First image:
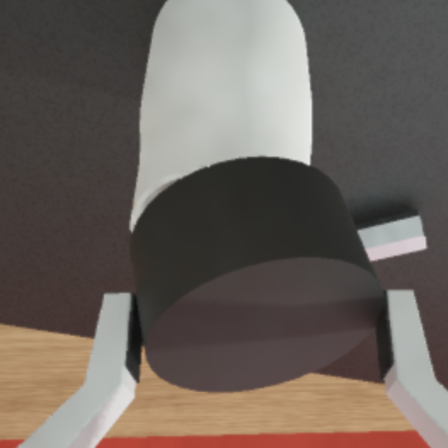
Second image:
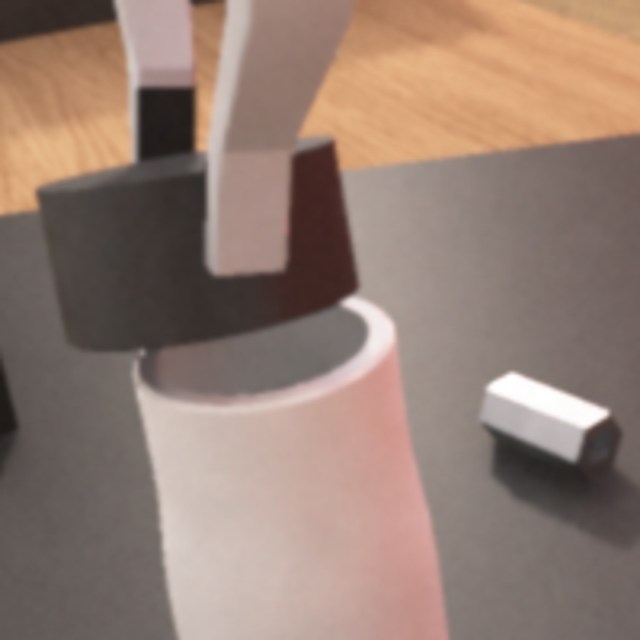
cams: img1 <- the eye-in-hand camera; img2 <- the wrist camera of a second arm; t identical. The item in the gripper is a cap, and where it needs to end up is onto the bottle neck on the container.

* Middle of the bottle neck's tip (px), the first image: [223, 239]
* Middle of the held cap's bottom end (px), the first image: [240, 240]
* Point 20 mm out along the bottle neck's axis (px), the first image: [220, 311]
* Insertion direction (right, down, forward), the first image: [-0.02, -0.83, 0.56]
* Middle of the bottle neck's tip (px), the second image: [263, 344]
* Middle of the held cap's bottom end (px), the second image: [215, 311]
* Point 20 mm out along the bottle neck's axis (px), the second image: [243, 227]
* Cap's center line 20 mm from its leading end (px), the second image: [192, 187]
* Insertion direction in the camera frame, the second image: [0.11, 0.92, 0.38]
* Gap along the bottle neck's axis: 5.8 mm
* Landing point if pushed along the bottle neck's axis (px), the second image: [221, 344]
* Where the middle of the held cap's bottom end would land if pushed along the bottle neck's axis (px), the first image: [240, 220]
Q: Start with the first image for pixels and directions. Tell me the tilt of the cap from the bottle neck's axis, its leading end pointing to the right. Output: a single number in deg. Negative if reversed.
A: -13
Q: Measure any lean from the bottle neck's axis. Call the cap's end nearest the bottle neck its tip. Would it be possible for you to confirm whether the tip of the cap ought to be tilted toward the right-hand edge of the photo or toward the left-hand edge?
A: It ought to be tilted toward the right-hand edge.
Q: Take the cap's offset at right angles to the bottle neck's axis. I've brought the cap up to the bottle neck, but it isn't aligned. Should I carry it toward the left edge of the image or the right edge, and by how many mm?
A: The left edge, 3.8 mm
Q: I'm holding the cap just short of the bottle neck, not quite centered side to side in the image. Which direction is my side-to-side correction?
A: Leftward.
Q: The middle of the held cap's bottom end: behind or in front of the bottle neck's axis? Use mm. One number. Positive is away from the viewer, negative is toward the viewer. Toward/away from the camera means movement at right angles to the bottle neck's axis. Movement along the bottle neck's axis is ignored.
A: -6.1
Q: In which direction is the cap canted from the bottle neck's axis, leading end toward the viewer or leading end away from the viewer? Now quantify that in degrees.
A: Toward, 2°
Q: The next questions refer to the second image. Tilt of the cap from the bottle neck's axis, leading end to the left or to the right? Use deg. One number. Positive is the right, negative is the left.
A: 0
